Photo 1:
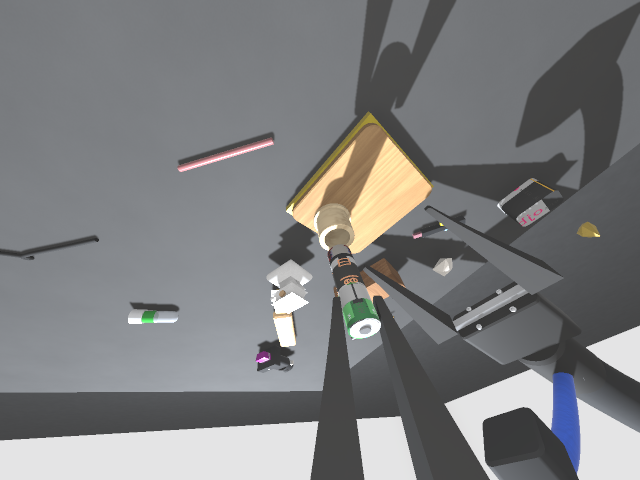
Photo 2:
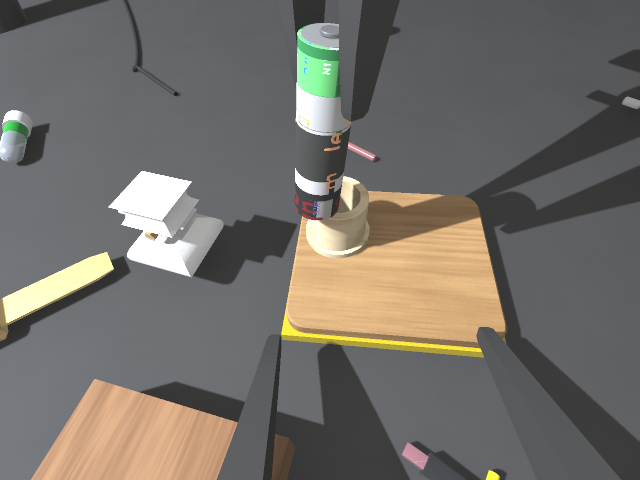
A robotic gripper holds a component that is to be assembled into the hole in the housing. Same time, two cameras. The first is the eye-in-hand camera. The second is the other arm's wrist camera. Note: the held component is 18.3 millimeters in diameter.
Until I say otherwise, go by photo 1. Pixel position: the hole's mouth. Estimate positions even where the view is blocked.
[337, 238]
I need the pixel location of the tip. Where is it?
[338, 253]
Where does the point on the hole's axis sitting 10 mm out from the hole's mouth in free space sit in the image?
[339, 247]
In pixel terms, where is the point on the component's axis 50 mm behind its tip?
[356, 306]
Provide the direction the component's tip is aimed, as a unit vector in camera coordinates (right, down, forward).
[-0.14, -0.57, 0.81]
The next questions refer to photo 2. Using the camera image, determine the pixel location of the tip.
[316, 205]
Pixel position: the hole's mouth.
[338, 196]
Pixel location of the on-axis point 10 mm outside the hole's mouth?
[338, 179]
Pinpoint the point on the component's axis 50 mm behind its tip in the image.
[326, 87]
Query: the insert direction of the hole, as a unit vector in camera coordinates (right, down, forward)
[0.03, 0.61, 0.79]
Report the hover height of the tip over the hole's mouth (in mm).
3.3 mm
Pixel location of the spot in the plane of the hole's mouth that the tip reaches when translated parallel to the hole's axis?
[316, 210]
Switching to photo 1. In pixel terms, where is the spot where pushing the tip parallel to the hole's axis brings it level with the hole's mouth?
[338, 250]
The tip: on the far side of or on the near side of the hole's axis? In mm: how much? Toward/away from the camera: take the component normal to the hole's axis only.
Far side, 12.2 mm
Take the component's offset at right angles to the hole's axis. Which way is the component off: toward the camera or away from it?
Away from the camera, 12.2 mm.
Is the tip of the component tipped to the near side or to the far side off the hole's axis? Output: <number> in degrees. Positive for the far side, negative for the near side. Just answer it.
5
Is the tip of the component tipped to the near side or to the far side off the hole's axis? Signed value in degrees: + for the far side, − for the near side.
5
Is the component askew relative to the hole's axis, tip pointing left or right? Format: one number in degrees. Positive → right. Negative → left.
-3
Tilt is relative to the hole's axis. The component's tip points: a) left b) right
a
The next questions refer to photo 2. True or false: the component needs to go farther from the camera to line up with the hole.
True
